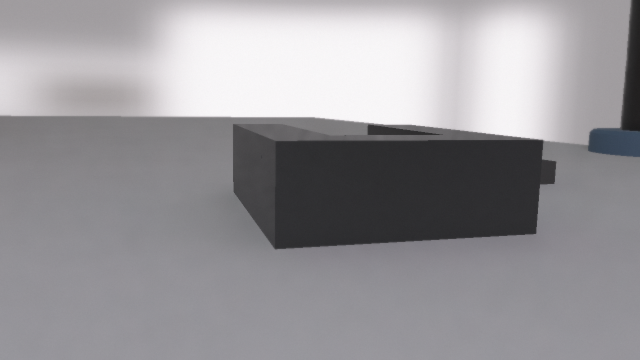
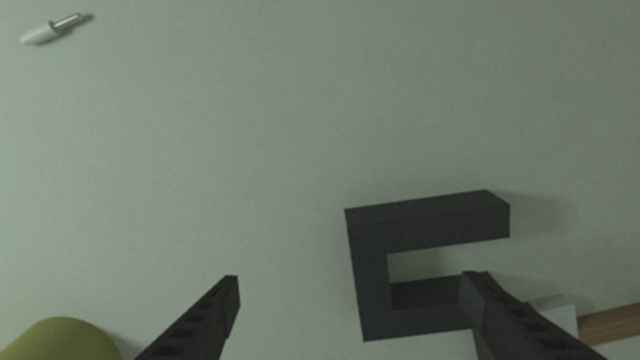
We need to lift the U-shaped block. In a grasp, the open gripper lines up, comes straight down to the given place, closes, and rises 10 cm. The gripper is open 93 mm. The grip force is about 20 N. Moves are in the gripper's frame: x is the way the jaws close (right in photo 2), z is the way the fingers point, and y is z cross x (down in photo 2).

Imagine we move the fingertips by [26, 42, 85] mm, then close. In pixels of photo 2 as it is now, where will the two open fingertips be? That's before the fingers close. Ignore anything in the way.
[309, 269] and [442, 267]

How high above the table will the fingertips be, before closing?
11 mm

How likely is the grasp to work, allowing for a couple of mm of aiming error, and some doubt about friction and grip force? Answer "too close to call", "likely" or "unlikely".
likely

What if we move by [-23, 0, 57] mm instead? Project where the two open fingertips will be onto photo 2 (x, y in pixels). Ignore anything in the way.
[224, 233] and [382, 230]

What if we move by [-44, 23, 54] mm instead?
[191, 271] and [345, 268]
